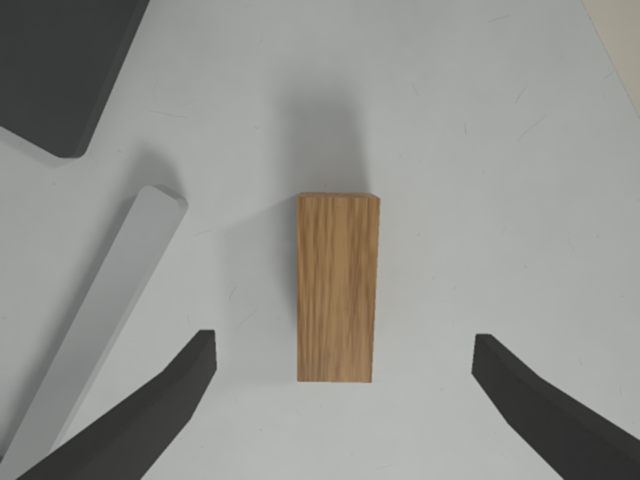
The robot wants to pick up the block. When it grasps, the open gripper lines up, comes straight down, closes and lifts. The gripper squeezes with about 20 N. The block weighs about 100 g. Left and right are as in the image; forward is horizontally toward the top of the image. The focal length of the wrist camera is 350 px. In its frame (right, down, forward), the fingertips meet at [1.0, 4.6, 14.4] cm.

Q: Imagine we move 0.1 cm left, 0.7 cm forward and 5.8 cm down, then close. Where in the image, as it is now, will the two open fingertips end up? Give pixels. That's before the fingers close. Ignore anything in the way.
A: [244, 287] and [430, 289]

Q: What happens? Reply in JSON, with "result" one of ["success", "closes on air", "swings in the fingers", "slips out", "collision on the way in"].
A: {"result": "success"}
